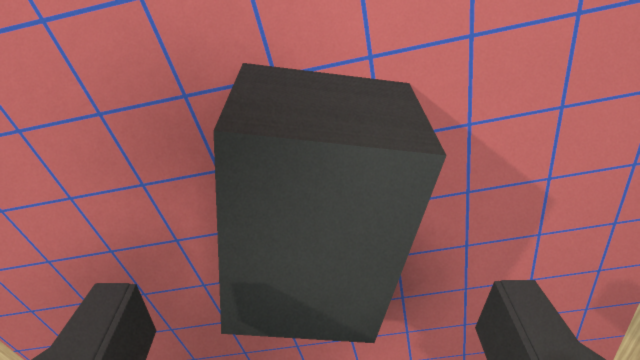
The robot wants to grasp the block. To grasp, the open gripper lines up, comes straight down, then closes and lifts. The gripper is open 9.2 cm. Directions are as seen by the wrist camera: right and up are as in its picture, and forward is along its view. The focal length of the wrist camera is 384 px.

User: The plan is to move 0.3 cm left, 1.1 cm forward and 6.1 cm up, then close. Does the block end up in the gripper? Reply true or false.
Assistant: true
